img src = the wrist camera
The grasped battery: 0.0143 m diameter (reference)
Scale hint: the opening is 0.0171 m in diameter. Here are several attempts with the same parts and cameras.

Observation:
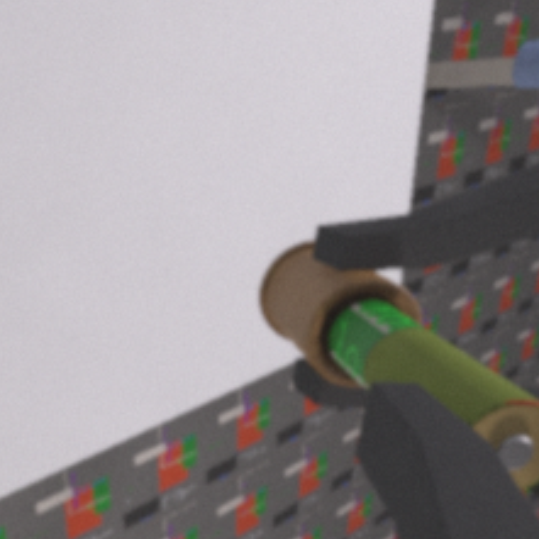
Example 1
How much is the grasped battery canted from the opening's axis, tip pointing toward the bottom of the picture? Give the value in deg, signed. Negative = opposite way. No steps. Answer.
0
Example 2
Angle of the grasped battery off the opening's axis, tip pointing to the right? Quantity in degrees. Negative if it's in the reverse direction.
0
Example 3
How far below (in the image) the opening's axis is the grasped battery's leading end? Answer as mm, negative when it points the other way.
0
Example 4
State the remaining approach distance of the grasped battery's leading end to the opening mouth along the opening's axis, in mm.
1 mm

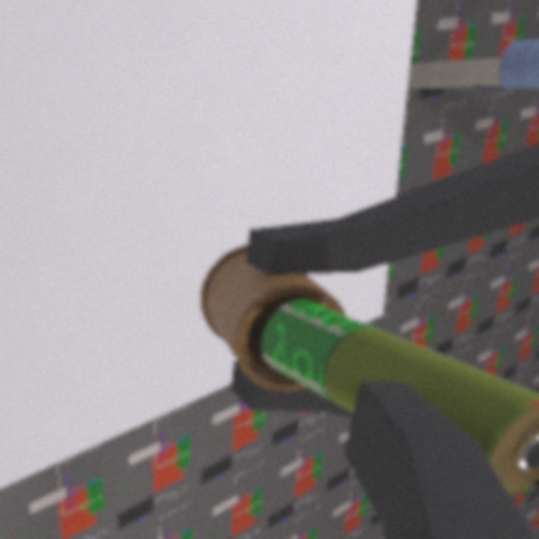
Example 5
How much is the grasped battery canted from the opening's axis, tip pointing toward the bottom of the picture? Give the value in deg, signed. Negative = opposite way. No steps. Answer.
-1
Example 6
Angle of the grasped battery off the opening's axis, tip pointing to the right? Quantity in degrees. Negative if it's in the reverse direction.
-22
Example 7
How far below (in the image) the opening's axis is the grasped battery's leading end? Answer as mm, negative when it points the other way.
-2
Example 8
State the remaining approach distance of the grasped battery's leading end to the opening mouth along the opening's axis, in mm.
3 mm
